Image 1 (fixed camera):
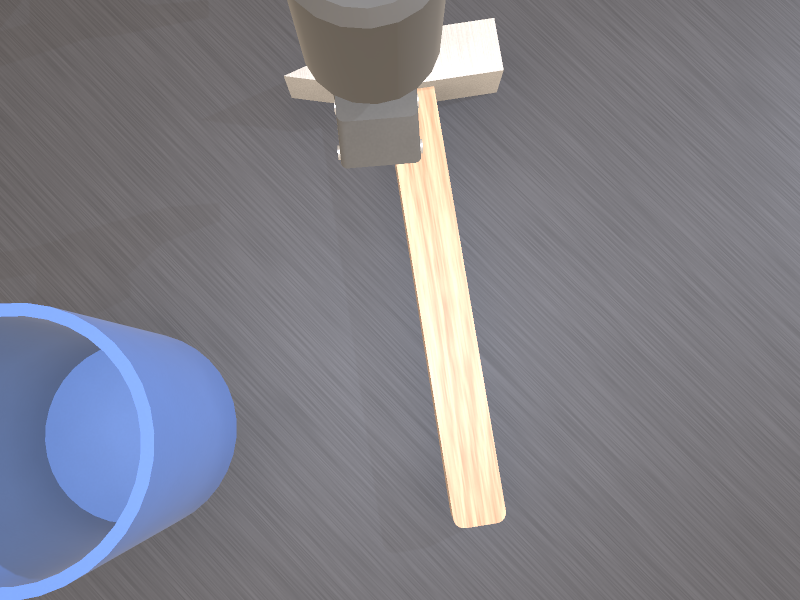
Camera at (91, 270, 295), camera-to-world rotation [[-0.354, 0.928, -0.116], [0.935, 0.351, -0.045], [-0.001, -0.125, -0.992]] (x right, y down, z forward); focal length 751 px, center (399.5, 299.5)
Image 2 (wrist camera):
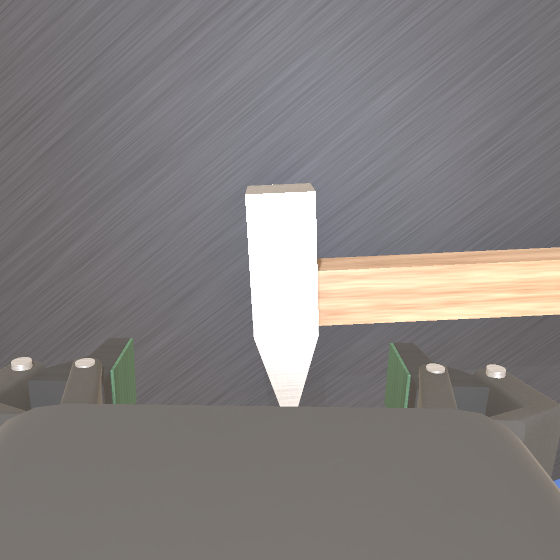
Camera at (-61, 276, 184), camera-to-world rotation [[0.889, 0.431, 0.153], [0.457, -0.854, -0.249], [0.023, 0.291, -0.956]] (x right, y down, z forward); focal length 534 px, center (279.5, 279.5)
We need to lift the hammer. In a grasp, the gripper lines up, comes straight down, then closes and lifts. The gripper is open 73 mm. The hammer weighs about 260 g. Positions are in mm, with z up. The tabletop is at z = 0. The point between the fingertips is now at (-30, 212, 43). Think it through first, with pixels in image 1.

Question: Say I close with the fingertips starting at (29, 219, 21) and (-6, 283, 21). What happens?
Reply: Open fingertips: (330, 189) and (522, 163)
Their height above the table: 21 mm
Way in: clear.
Between the pads: nothing. They close 5 mm short of it.
Answer: The fingers miss it, and close on air.
